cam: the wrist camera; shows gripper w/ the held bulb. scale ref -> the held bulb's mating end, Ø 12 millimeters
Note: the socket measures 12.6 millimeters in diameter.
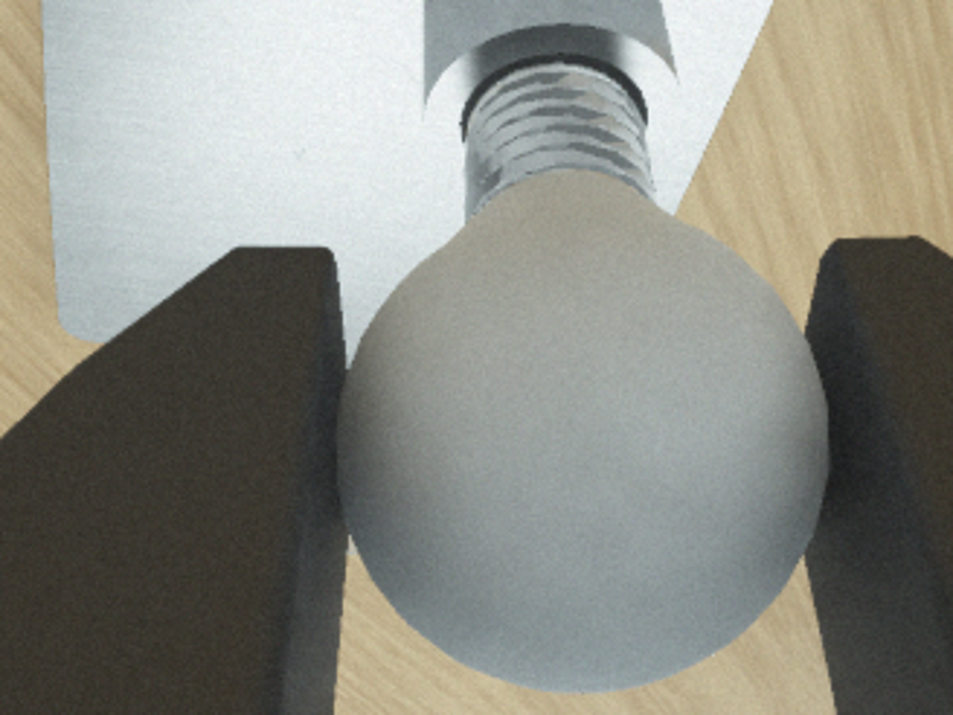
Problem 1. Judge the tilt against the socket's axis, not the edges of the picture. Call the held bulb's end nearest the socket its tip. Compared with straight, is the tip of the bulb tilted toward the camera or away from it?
The tip is tilted 9° away from the camera.
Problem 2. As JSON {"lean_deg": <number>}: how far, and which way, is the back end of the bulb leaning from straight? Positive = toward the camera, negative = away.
{"lean_deg": 9}
